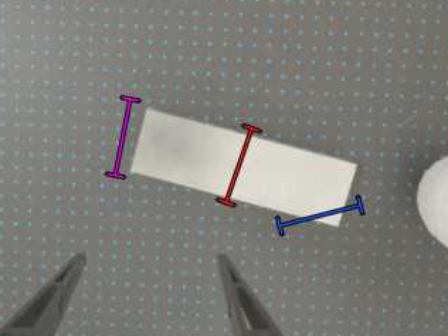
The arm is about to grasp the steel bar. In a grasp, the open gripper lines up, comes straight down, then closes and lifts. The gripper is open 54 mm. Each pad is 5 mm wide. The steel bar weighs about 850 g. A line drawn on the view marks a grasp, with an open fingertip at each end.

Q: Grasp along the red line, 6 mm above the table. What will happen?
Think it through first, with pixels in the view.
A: Open fingertips: (226, 202) and (251, 128)
Way in: clear.
The fingers overlap it by 12 mm from their tips.
Width at the pads: 42 mm
Once gripped, the pads press on it head-on.
Weight: about 850 g
Center of mass: (240, 164), 0 mm horizontally from the middle of where it's gripped
The pads can hold that.
Answer: It's held firmly, and lifts cleanly.
